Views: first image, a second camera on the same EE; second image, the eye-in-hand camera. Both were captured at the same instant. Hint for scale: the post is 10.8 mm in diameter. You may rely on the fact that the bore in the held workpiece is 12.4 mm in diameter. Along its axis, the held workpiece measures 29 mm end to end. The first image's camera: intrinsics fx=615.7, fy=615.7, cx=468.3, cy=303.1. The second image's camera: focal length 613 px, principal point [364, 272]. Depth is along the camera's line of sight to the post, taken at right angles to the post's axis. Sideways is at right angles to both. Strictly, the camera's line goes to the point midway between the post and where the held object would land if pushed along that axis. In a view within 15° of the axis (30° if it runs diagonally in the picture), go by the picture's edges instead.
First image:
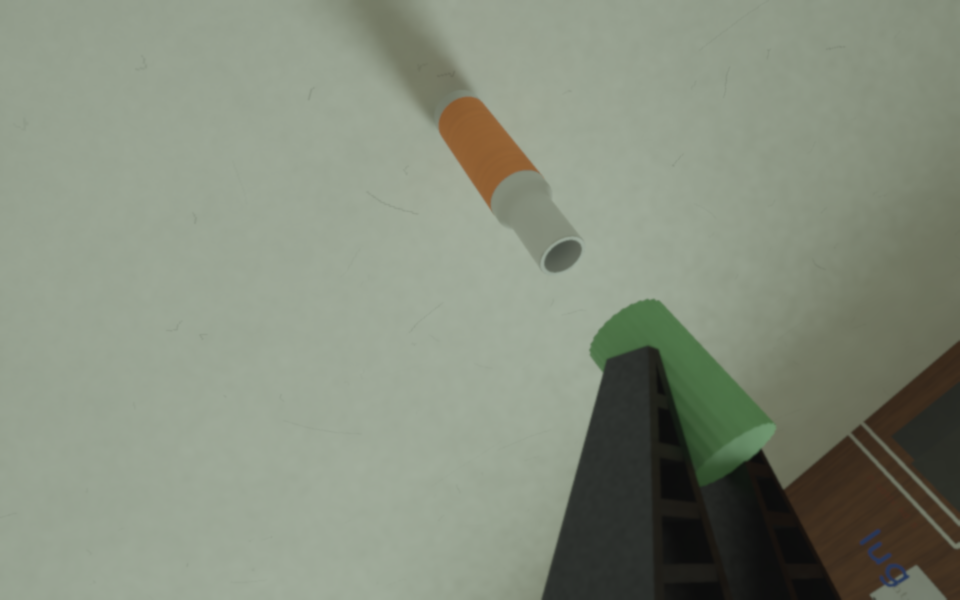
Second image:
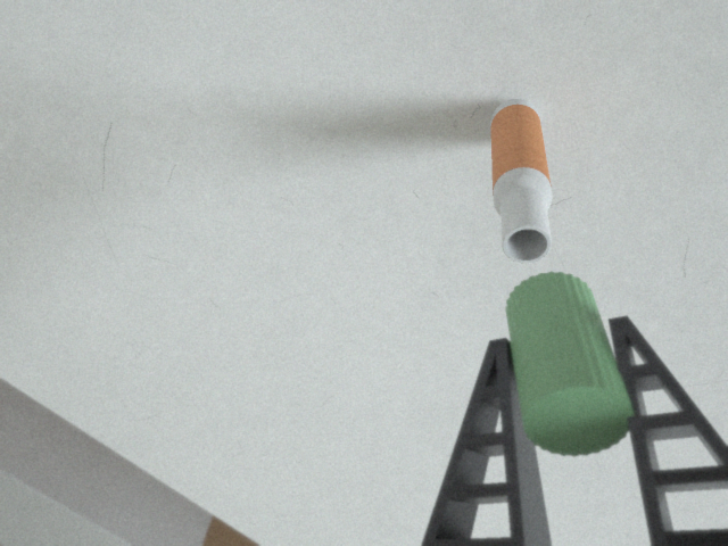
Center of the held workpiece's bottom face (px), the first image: [626, 331]
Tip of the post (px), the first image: [563, 256]
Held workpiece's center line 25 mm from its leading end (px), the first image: [716, 437]
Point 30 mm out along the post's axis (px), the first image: [641, 362]
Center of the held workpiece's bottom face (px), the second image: [549, 306]
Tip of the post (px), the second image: [526, 245]
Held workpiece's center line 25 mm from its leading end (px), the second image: [573, 404]
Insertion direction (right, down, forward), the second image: [0.14, -0.64, 0.76]
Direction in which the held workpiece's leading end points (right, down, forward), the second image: [0.09, -0.59, 0.80]
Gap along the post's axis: 0.0214 m
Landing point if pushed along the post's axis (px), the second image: [541, 240]
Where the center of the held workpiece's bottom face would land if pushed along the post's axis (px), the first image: [573, 260]
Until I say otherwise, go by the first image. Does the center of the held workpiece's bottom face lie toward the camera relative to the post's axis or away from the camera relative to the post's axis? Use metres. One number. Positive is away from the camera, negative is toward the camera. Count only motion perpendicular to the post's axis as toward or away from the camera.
0.0030
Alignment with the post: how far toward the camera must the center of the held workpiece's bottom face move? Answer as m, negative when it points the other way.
0.0030
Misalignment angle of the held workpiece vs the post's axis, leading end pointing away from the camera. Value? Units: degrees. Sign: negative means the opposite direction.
-4
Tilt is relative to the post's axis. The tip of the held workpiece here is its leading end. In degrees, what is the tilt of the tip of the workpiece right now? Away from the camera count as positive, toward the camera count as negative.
-4°
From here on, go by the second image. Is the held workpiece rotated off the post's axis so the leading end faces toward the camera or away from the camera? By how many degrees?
Away, 3 deg
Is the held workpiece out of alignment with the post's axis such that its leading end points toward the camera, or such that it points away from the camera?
Away
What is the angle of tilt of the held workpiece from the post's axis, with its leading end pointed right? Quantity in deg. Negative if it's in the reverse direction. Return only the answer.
-4
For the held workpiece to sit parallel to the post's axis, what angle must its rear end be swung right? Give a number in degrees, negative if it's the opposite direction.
-4
